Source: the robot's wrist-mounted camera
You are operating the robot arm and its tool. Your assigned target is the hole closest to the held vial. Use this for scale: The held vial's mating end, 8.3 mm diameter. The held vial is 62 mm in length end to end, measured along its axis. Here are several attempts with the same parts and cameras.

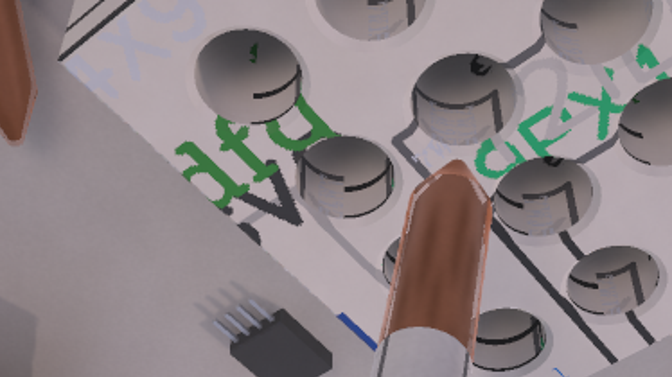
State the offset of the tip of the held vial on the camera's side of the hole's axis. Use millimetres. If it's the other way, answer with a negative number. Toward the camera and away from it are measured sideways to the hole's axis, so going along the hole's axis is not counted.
1
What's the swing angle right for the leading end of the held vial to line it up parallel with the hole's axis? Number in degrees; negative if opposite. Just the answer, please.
-9
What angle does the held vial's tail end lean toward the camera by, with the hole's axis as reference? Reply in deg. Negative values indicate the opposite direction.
4
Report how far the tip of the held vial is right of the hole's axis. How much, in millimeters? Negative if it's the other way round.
-1
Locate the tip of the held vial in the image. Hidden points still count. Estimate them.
[457, 168]

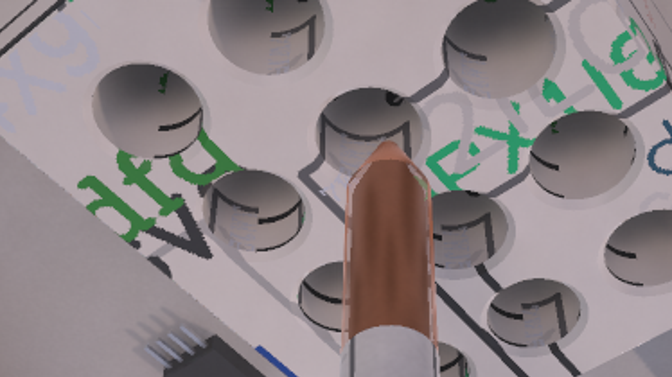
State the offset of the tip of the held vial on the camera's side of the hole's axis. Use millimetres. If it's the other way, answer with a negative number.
4
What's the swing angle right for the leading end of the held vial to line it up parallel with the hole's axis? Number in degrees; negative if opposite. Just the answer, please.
-1
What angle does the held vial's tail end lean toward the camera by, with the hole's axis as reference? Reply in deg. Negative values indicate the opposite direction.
0
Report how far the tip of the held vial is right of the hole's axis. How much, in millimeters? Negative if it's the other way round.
2
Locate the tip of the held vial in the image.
[388, 149]

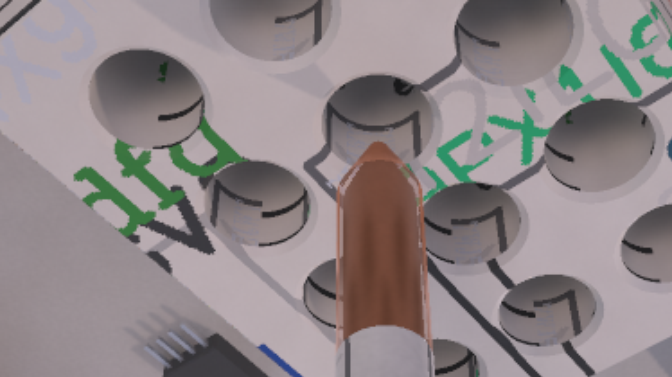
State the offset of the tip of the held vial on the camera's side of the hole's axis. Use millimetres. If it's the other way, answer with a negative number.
0
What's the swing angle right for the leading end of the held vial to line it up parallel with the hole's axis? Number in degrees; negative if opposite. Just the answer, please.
0
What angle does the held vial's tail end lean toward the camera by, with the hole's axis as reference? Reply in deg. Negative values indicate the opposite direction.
0
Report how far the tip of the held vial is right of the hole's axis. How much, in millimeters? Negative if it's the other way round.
0
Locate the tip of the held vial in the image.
[378, 150]

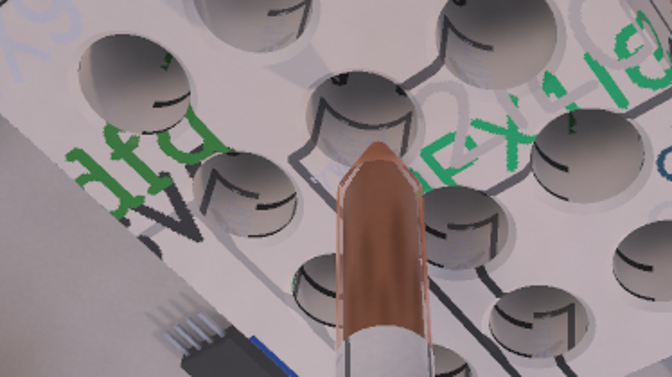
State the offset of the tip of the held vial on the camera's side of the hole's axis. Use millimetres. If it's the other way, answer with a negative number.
0
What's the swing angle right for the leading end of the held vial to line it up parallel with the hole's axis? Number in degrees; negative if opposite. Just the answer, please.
7
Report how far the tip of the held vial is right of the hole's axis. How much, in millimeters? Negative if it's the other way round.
2
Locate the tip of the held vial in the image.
[378, 150]

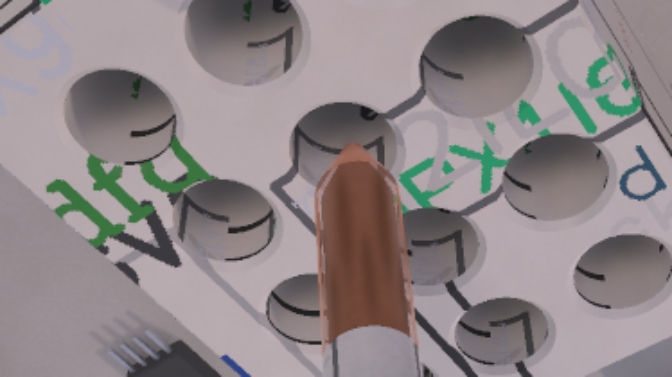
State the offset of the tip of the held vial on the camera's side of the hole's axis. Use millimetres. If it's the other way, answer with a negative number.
4
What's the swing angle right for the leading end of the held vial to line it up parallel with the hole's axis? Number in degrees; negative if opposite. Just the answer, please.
3
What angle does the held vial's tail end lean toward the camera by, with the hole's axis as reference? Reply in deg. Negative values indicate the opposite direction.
0
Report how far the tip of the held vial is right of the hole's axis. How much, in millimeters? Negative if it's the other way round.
1
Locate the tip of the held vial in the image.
[353, 151]

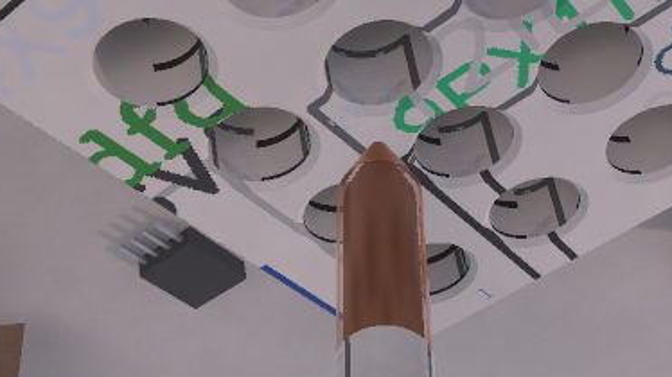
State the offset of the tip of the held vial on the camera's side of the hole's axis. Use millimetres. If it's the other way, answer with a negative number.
0
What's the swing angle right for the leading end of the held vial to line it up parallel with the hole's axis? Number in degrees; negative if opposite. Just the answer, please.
-6
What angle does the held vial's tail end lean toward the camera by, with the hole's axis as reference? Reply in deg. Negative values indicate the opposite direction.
13
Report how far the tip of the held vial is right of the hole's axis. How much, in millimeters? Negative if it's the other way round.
-2
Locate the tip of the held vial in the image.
[378, 150]

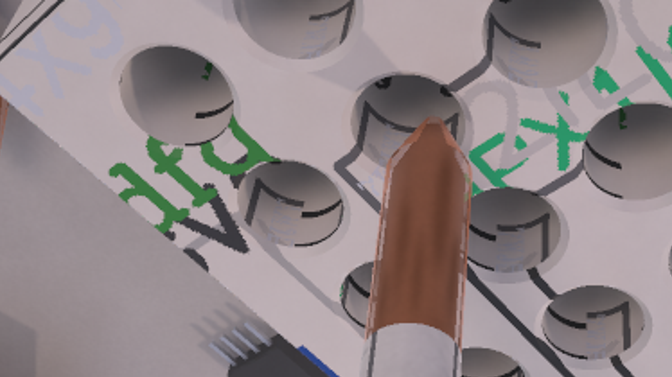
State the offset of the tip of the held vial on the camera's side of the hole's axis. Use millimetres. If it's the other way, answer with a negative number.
2
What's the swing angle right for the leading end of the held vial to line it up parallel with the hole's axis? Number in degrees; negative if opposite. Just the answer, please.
1
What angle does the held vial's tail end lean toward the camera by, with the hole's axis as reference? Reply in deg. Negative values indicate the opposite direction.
-5
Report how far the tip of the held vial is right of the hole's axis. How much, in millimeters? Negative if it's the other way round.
3
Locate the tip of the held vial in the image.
[433, 124]

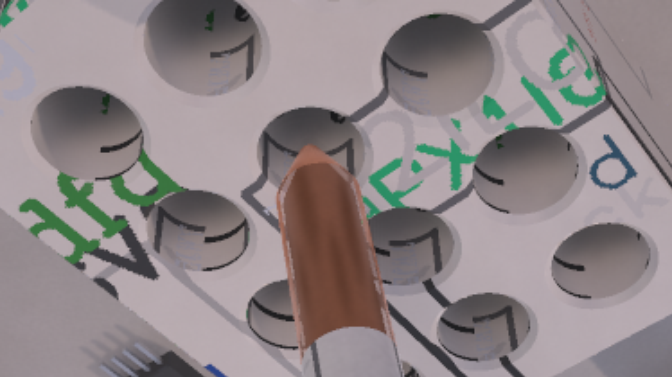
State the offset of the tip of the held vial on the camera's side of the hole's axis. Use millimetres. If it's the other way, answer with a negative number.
5
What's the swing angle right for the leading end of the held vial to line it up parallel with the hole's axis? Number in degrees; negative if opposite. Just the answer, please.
6
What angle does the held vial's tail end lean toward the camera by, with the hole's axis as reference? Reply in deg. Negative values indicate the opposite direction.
0
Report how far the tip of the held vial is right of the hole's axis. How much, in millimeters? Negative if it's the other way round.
0
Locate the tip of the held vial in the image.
[309, 153]
